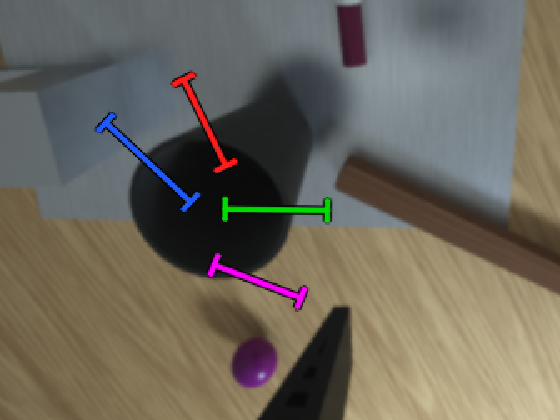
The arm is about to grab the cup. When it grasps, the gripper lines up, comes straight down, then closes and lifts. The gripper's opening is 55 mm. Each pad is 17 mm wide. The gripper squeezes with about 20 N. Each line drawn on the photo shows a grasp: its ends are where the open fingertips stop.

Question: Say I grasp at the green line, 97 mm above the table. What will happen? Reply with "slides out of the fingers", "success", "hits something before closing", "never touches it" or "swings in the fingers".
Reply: success
